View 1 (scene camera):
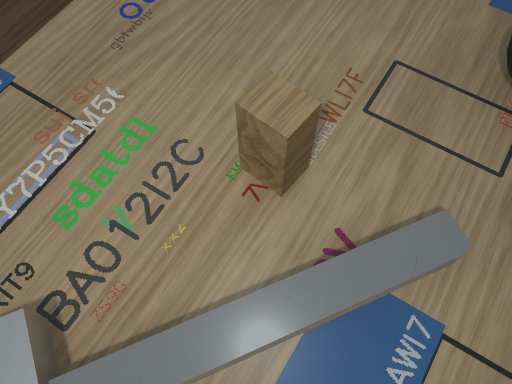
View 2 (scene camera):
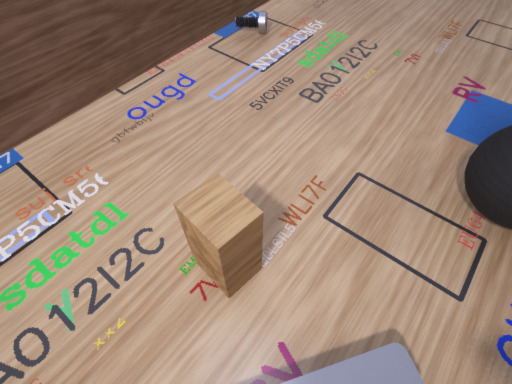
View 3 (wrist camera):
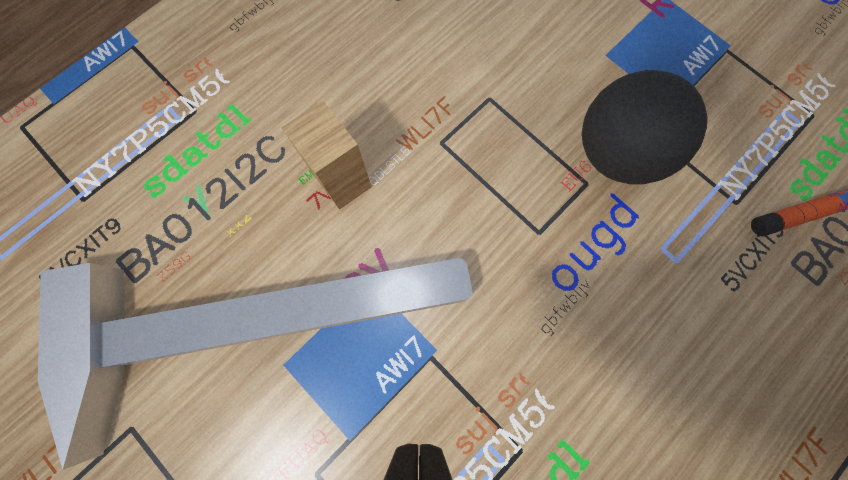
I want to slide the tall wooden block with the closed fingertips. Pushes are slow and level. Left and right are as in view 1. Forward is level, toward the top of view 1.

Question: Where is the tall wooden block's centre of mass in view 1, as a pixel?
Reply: [276, 138]

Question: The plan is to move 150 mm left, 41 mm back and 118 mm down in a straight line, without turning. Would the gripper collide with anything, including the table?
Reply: No.
